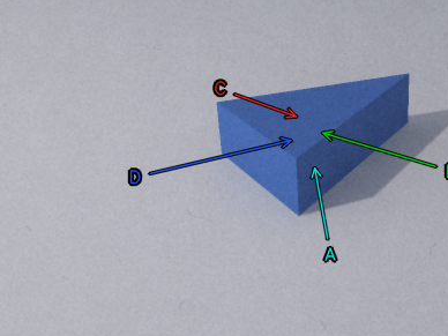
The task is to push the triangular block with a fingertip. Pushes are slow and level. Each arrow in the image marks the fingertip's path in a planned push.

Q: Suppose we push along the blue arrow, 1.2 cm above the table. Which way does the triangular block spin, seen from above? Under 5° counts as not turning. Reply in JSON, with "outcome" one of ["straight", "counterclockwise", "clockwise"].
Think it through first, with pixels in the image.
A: The push goes from (149, 173) to (290, 140).
In the image, it goes mostly right.
The center of mass is at (311, 134).
The push's line passes through the center of mass.
Pushing right, through the center of mass, slides it with almost no turn.
Answer: {"outcome": "straight"}
